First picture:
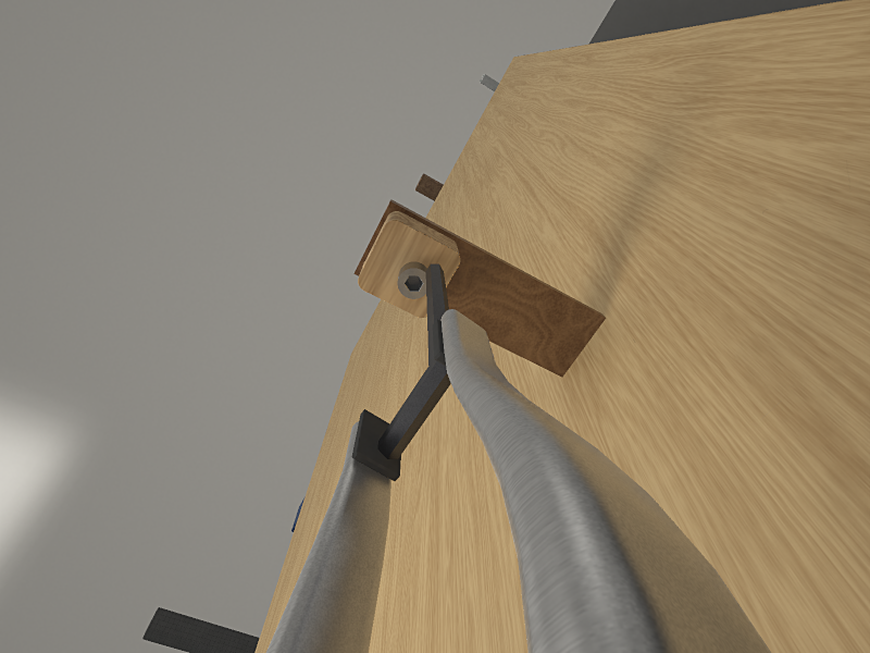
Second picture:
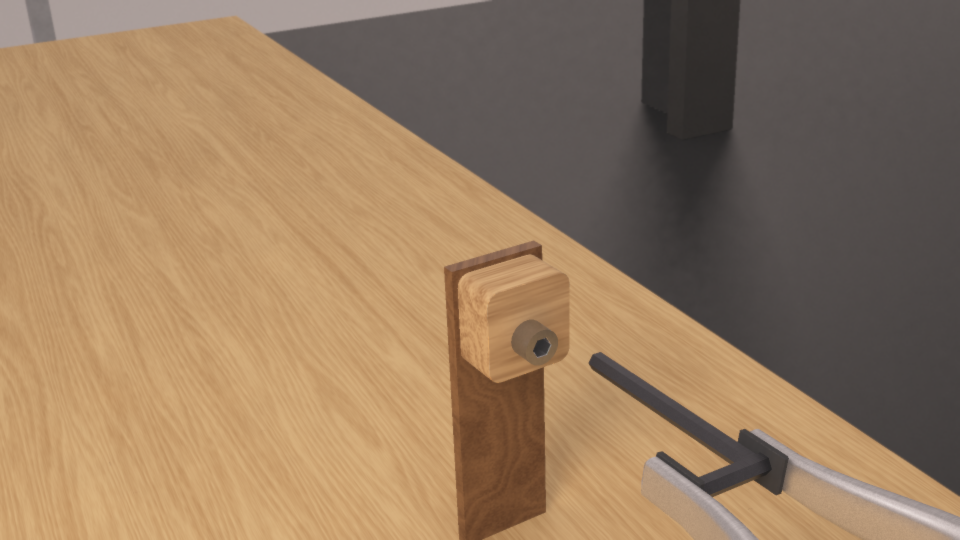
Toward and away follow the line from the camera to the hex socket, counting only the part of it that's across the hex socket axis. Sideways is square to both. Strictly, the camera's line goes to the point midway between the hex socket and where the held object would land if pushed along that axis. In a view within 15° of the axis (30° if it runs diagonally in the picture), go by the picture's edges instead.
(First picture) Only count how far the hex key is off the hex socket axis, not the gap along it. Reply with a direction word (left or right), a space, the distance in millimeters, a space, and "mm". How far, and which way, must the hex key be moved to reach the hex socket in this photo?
left 8.0 mm
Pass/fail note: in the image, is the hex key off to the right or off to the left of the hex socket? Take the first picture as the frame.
Off to the right
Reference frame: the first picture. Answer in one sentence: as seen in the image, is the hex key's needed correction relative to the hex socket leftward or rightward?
Its needed correction is leftward.
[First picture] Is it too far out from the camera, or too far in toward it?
Too far in toward the camera, 9.3 mm.
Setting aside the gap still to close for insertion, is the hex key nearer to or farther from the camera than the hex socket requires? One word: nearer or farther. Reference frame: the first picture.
nearer
